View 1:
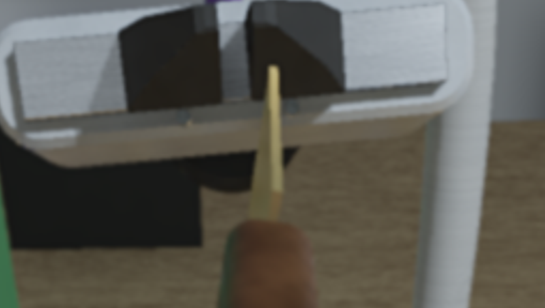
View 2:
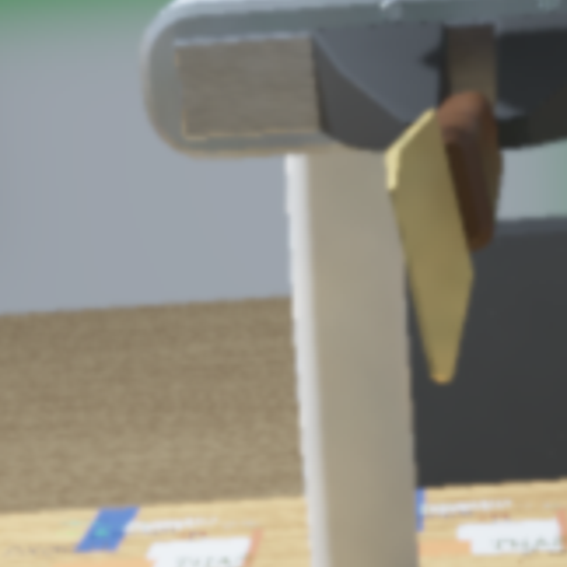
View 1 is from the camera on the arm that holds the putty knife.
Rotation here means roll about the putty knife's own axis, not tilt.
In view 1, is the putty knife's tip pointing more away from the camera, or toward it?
away
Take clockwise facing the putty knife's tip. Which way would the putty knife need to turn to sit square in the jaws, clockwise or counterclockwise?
clockwise
